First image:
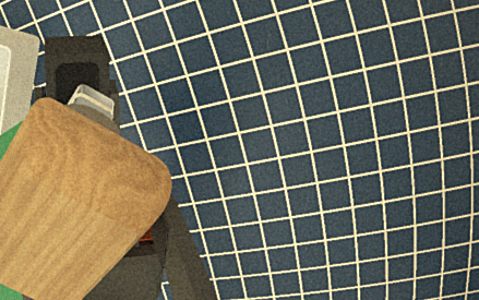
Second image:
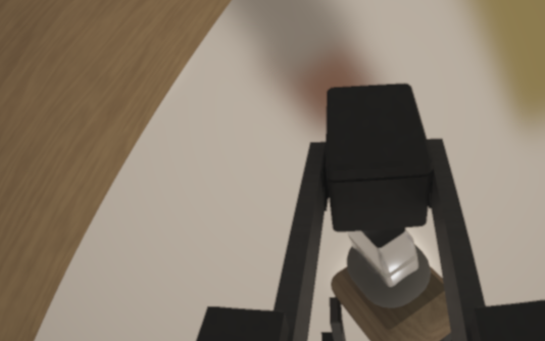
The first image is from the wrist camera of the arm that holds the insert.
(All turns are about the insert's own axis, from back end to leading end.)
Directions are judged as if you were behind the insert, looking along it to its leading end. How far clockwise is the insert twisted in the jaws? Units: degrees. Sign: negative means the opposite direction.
30
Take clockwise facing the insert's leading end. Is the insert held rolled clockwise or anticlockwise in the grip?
Anticlockwise
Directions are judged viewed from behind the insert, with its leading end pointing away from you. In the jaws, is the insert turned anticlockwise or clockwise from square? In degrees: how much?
30° clockwise
